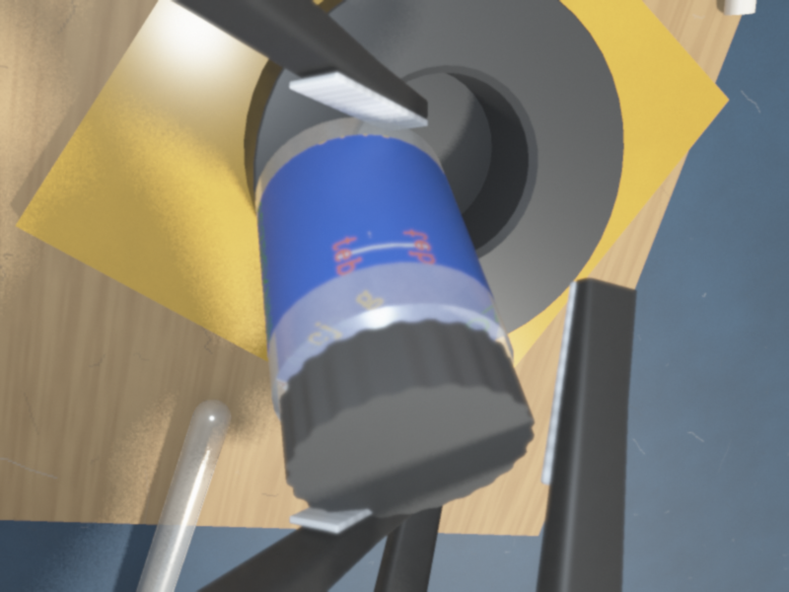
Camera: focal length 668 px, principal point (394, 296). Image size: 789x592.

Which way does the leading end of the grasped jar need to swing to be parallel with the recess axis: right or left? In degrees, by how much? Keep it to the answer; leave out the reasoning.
left, 3°

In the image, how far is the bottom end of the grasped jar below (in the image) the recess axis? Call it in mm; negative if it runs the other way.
1.1

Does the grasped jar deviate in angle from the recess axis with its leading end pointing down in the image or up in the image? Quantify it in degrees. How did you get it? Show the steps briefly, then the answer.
Leading end at (350, 194)
50 mm back along its center line: (393, 375)
If it were straight, that would be at (417, 267)
The difference has a component of 118.1 px down in the image
At about 5.53 px/mm, that's 118.1 / 5.53 = 21.4 mm
Its rear end leans asin(21.4 / 50) = 25° that way, so its leading end points up in the image
Final answer: up, 25°

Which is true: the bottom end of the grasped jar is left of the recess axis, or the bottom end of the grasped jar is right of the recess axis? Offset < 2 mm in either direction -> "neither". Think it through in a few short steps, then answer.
Leading end at (350, 194), recess at (444, 173)
Gap along the axis ≈ 10.3 mm
Pushed straight in, it lands at (341, 184)
Its miss has a component of 102.8 px left
Scale that way ≈ 4.01 px/mm
Offset = 102.8 / 4.01 = 25.6 mm
Final answer: left
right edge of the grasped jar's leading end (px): (432, 191)
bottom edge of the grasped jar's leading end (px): (347, 255)
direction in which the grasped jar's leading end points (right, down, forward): [-0.19, -0.73, 0.66]
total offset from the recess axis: 25.7 mm
